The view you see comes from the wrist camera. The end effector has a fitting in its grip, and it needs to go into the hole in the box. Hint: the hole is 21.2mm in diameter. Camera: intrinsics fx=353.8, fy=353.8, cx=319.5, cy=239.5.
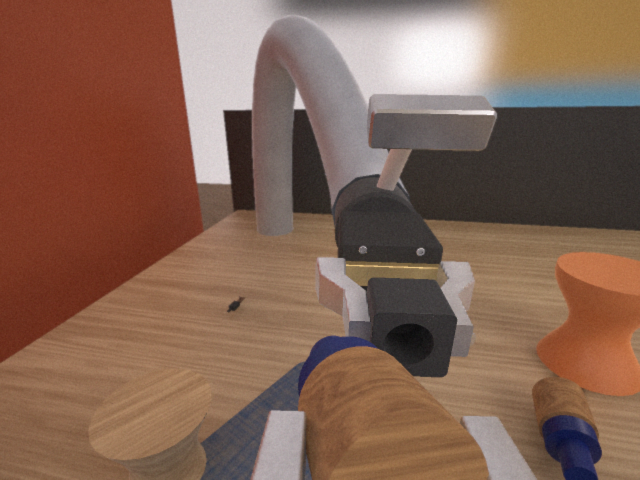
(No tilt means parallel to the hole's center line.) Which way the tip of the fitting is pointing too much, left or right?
It points too much to the left.
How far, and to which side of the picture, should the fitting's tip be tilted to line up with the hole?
16° to the right
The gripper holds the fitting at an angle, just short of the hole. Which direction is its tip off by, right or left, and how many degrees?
Left, 16 degrees
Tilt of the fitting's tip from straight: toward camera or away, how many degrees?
Away, 15°
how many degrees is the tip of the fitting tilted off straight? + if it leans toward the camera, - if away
-15°
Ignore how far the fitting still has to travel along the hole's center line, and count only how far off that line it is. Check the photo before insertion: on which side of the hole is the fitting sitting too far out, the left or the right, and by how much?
The left, 32.4 mm
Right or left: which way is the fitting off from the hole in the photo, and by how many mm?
Left, 32.4 mm
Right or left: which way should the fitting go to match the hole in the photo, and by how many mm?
Right, 32.4 mm
